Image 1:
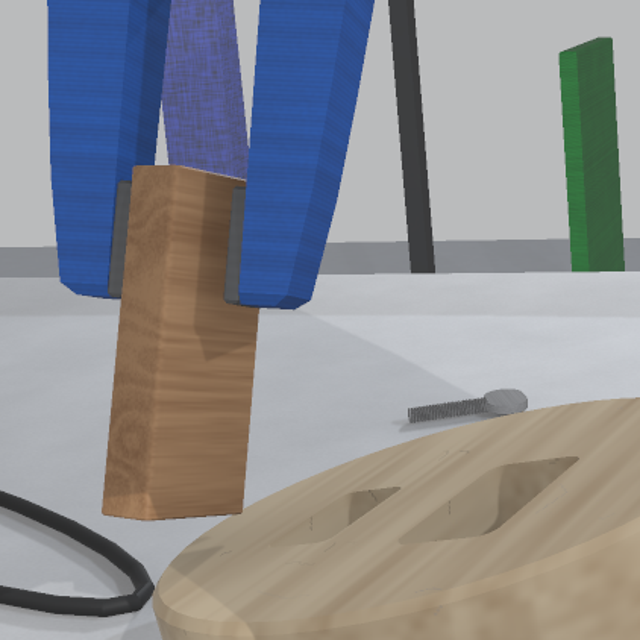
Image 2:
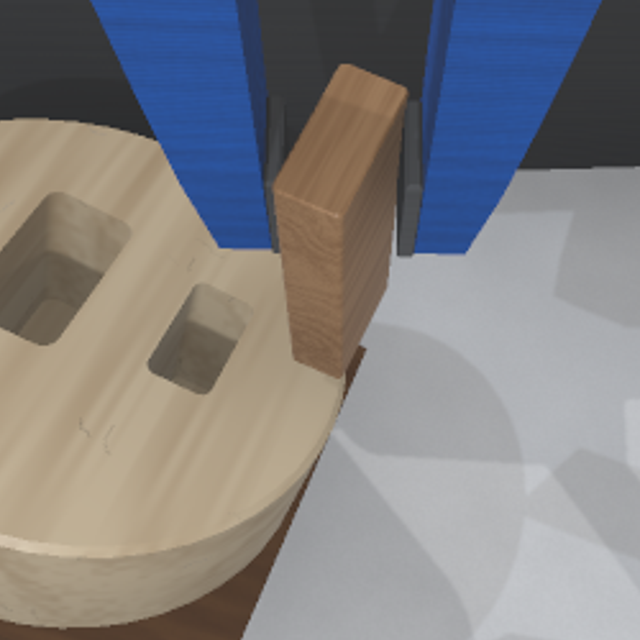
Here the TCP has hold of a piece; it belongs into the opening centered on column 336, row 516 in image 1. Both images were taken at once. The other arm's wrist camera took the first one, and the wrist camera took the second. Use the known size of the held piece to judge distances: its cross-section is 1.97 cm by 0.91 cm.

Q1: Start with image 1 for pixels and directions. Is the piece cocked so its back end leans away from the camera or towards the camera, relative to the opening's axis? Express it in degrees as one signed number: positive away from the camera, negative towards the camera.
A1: 7
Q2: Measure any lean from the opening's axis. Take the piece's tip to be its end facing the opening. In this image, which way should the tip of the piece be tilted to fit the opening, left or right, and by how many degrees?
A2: Right, 20 degrees
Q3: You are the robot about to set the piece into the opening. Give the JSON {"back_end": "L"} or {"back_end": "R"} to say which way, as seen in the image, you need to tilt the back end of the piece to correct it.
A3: {"back_end": "L"}
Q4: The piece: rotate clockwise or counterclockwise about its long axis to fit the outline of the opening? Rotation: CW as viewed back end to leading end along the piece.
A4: Counterclockwise
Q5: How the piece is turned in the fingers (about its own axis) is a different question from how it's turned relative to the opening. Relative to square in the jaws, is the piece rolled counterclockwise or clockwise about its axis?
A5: Clockwise
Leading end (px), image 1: (173, 514)
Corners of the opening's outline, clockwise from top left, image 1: (262, 548), (346, 493), (405, 485), (326, 541)
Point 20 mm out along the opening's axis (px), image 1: (299, 383)
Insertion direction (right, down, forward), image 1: [0.25, 0.96, 0.11]
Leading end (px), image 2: (340, 320)
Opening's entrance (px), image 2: (202, 336)
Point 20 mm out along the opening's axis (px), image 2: (225, 255)
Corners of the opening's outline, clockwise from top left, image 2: (198, 279), (256, 307), (206, 398), (142, 368)
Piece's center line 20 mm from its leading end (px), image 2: (341, 260)
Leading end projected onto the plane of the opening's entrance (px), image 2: (330, 343)
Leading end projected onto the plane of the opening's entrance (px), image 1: (186, 556)
